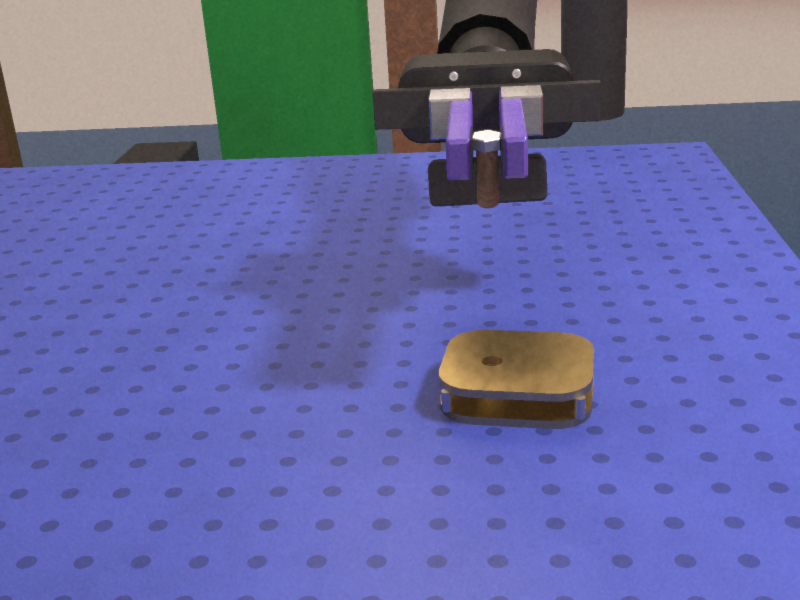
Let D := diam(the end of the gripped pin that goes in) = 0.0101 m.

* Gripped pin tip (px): [488, 204]
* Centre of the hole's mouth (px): [491, 361]
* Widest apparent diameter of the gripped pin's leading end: 19 px
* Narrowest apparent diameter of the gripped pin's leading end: 8 px
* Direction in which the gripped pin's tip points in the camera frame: [0.07, 0.87, 0.49]
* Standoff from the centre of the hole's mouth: 82.3 mm
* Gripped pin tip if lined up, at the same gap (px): [488, 205]
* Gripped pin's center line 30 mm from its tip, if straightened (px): [486, 141]
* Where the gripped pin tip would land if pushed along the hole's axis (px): [491, 360]

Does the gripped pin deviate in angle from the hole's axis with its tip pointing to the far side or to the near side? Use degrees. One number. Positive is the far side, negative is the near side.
5

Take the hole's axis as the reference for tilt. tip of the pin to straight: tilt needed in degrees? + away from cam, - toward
-5°

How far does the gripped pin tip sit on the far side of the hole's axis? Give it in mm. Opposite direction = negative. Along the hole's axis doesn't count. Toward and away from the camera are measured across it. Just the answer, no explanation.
0.9

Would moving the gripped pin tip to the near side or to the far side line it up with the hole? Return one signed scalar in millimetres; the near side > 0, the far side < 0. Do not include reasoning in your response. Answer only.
0.9
